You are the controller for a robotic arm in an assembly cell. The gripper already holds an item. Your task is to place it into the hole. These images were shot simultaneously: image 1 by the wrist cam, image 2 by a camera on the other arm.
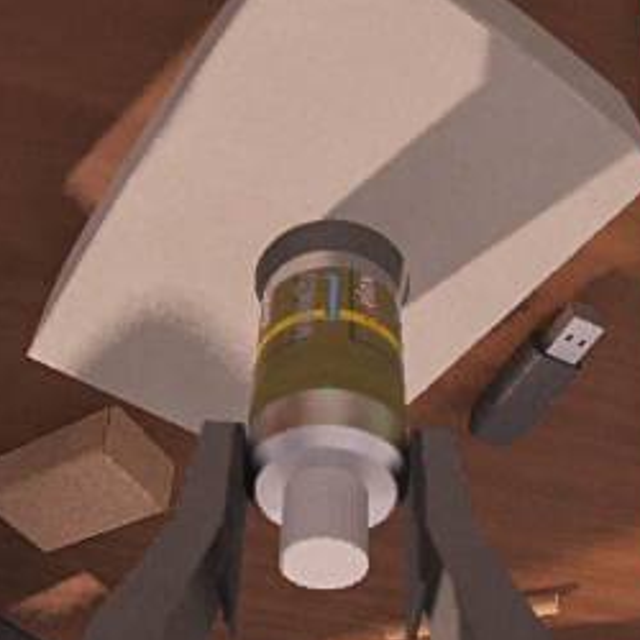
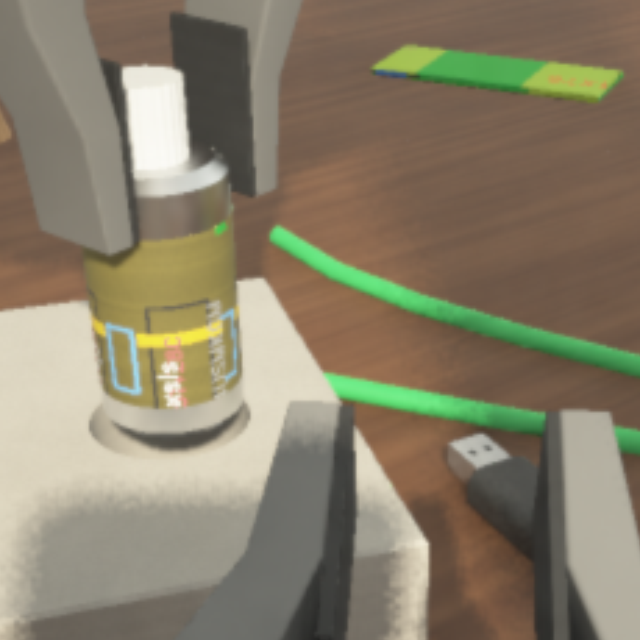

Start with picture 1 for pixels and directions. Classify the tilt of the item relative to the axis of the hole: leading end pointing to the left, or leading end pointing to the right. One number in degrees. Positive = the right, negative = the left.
0
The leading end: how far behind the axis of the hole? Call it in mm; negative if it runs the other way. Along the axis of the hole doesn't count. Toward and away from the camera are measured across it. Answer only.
1.4
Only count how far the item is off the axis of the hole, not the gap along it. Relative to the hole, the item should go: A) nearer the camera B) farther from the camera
A
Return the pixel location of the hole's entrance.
(332, 284)
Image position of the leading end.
(331, 299)
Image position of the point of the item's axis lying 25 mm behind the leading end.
(328, 398)
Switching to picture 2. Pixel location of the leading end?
(174, 408)
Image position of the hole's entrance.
(170, 418)
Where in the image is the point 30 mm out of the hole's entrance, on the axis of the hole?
(153, 254)
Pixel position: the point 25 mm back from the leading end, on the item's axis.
(161, 272)
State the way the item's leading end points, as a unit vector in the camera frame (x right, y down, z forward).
[-0.01, 0.84, 0.55]
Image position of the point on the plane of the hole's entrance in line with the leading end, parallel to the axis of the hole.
(176, 420)
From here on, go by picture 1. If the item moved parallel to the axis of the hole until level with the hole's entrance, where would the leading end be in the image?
(331, 291)
